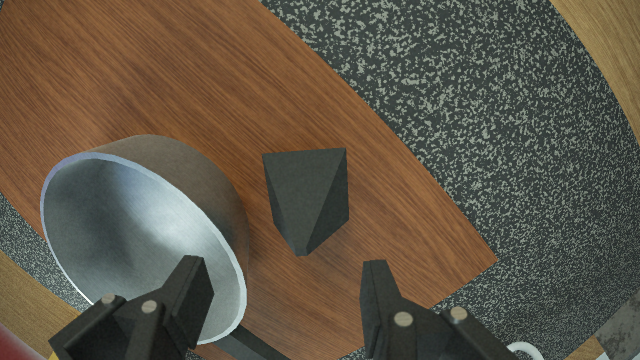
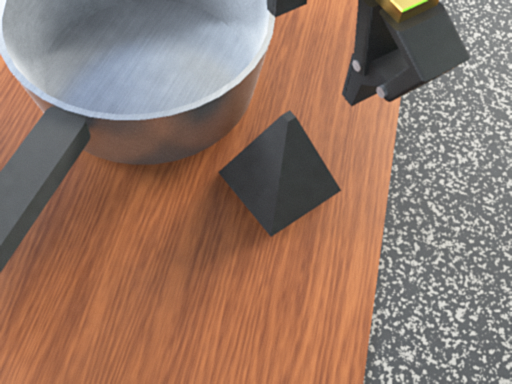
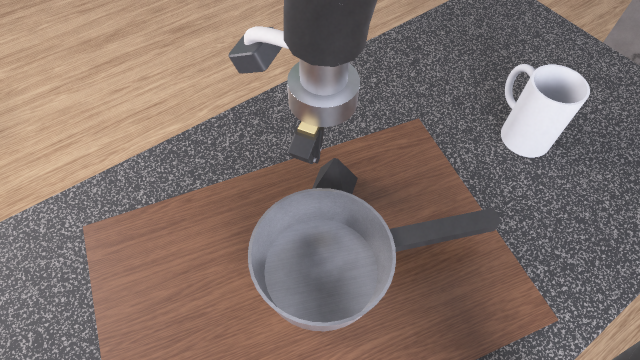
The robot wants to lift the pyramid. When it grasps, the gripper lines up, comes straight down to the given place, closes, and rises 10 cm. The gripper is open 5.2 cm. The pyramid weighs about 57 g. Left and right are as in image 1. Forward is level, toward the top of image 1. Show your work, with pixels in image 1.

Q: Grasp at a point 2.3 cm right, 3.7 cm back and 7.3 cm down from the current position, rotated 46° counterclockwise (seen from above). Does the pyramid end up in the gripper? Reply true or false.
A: Open fingertips: [309, 262] and [372, 212]
Their height above the table: 2.6 cm
Way in: clear.
The fingers overlap it by 0.6 cm from their tips.
They meet a corner or a slope.
That's too steep for friction to hold.
Answer: false
